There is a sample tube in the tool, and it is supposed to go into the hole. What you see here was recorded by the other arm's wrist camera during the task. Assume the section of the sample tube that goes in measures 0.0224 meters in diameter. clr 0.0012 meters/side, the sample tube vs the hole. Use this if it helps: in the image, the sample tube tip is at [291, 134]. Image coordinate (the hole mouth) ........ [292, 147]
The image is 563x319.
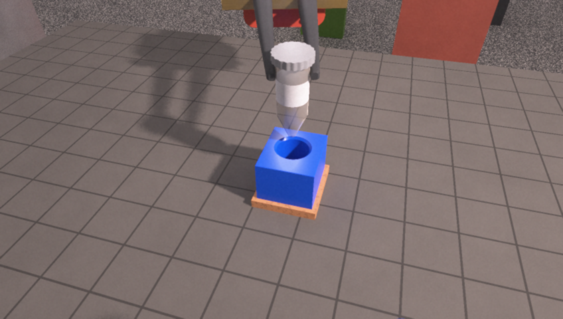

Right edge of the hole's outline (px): [309, 147]
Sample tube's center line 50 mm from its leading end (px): [292, 75]
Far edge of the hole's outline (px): [293, 137]
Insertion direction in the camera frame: [0.01, 0.76, 0.65]
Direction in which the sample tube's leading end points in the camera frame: [0.02, 0.72, 0.69]
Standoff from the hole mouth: 6.7 mm
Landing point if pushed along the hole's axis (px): [291, 141]
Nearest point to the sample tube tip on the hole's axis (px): [293, 140]
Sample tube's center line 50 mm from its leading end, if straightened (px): [292, 73]

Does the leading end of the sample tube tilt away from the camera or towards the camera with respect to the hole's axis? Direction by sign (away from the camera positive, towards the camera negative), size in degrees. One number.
3

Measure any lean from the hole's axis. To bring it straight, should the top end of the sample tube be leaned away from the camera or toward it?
Lean it 3 degrees away from the camera.

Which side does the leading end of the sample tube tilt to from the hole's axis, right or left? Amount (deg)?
0°

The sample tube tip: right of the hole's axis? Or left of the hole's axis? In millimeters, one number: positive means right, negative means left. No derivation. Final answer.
-1.1

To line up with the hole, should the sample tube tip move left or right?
Right

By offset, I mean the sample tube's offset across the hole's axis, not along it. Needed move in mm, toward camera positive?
6.6 mm

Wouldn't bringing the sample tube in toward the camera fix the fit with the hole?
Yes
